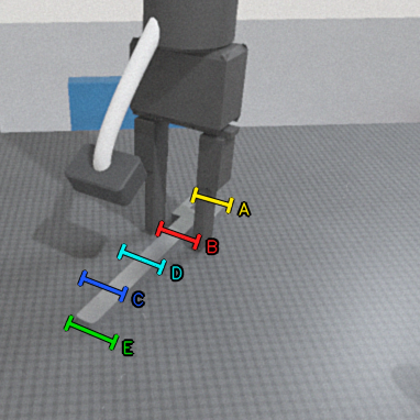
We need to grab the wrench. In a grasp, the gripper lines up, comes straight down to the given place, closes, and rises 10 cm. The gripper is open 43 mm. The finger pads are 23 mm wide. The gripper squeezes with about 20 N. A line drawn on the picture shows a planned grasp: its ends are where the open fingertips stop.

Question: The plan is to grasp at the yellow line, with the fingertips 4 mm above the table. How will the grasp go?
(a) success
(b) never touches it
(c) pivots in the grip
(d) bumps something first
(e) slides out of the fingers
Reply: b
